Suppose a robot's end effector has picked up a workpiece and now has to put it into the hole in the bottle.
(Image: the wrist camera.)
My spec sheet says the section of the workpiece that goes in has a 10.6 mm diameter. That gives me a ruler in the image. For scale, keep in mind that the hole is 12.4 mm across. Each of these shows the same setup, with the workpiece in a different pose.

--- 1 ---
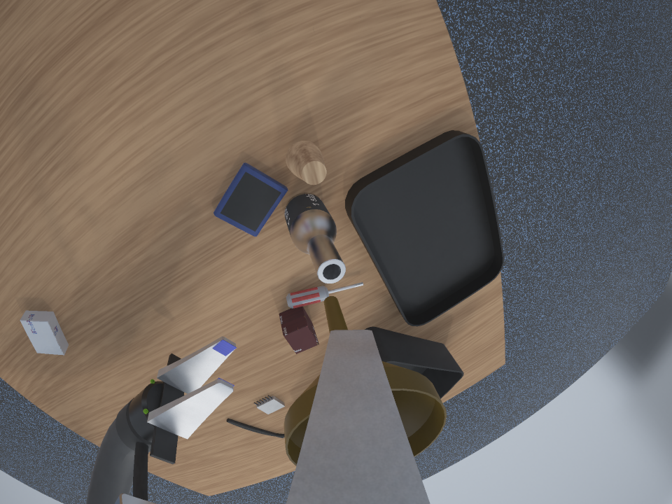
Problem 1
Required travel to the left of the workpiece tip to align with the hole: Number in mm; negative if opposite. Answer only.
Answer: -7.9
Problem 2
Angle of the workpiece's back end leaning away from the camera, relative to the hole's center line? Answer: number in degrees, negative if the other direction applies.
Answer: -7
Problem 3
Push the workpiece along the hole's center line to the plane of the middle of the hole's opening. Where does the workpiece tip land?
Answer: (320, 276)

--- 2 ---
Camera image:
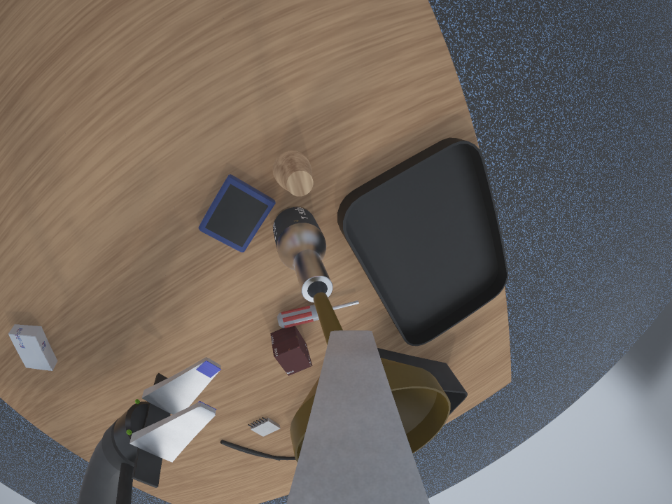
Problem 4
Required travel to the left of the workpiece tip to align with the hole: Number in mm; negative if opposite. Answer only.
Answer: -0.2
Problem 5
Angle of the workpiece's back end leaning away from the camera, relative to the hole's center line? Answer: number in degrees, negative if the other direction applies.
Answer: 0
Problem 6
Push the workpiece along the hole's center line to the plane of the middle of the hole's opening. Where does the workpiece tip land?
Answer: (317, 290)

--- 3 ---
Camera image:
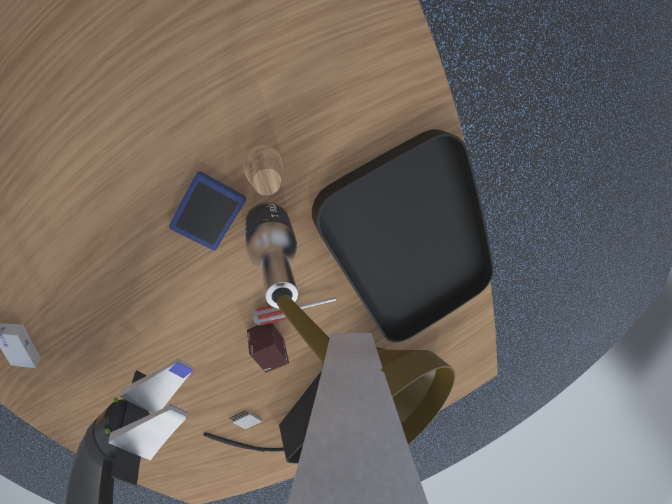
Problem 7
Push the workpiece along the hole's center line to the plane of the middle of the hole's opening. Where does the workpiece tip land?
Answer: (281, 293)

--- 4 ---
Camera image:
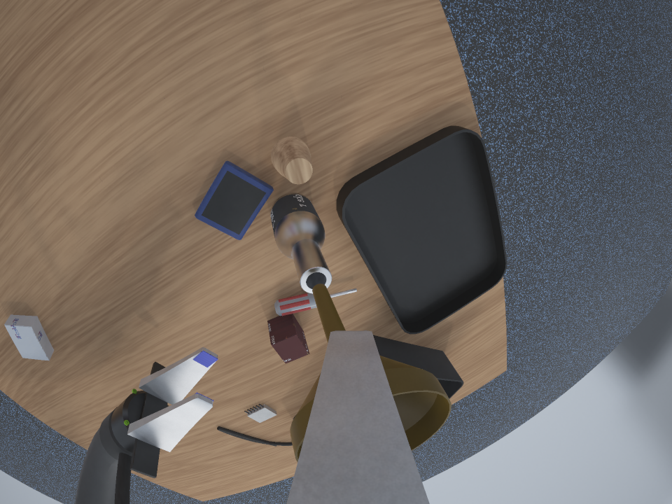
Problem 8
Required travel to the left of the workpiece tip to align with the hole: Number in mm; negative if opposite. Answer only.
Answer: 0.0
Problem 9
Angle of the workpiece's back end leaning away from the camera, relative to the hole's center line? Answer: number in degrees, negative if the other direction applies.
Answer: 0
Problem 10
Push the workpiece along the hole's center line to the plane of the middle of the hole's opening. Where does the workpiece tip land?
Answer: (316, 281)

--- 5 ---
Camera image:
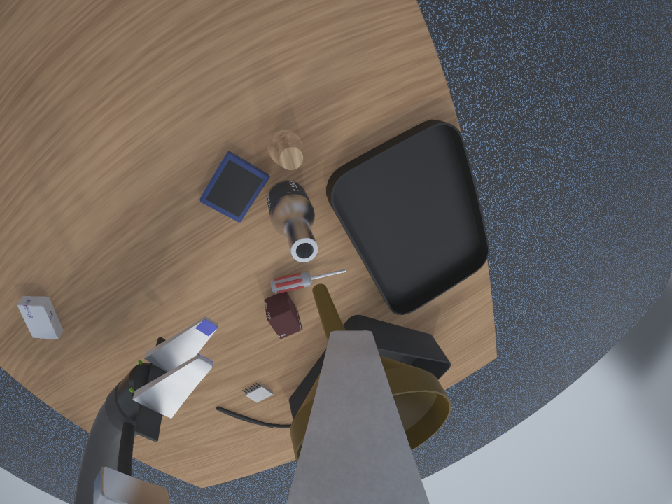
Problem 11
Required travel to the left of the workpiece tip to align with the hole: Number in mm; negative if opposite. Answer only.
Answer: 0.4
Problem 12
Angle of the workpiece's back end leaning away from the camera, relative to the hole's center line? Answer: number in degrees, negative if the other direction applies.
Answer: 0
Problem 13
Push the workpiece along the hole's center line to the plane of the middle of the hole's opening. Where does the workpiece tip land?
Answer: (305, 250)

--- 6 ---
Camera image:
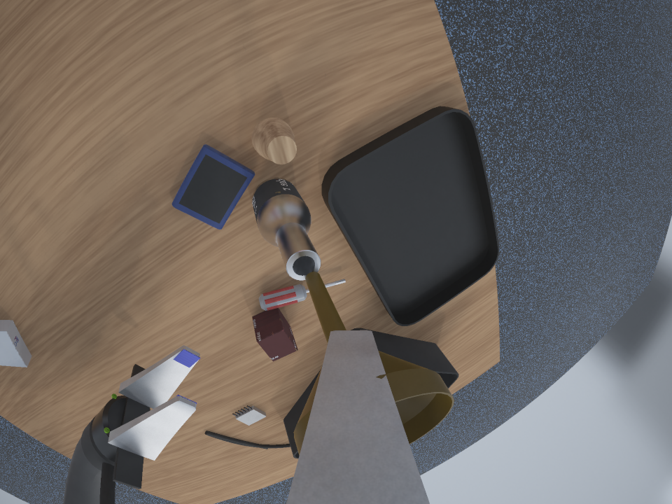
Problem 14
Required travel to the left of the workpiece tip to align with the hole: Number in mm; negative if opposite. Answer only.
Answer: 1.7
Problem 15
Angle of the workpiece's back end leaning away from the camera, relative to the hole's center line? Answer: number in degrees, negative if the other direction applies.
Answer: 5
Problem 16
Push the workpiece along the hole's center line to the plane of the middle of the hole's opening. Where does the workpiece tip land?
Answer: (312, 276)

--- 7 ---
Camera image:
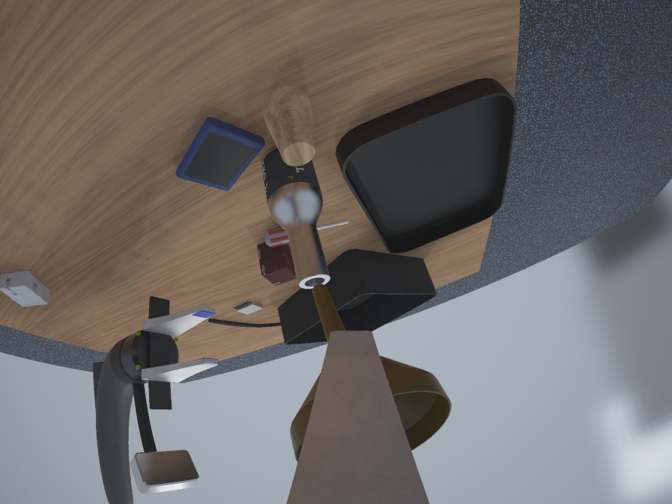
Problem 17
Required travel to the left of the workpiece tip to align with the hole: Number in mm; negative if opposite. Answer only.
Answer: 1.7
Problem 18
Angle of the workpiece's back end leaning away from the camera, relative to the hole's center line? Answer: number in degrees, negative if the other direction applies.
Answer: -30
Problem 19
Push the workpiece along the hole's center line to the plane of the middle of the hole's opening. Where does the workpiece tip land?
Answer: (316, 278)
